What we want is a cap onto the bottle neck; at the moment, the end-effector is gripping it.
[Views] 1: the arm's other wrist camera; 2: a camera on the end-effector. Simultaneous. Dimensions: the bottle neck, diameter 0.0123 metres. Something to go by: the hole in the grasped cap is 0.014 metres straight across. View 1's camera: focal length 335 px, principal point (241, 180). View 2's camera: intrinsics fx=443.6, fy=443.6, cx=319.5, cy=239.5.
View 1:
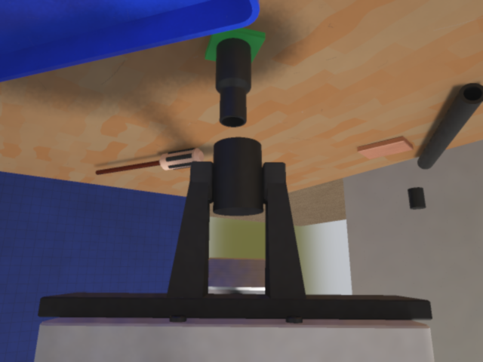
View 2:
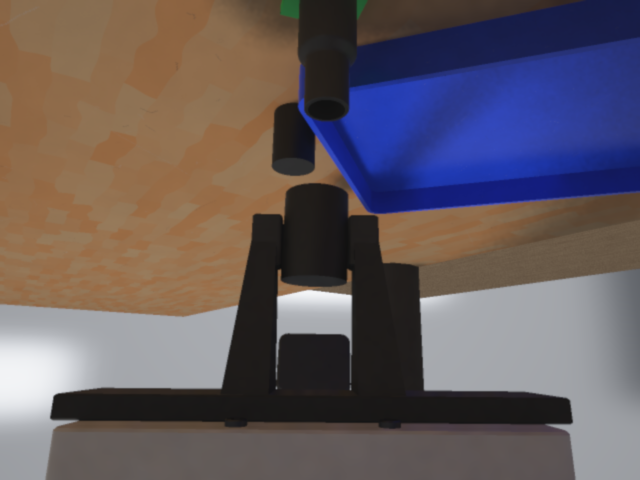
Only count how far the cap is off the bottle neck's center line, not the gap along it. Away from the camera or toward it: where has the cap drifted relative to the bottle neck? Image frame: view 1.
Toward it
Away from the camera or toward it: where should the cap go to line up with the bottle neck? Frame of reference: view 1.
Away from it
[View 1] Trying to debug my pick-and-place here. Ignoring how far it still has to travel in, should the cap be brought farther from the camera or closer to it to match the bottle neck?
Farther
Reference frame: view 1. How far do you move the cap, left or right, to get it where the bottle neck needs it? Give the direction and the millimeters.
2.0 mm left
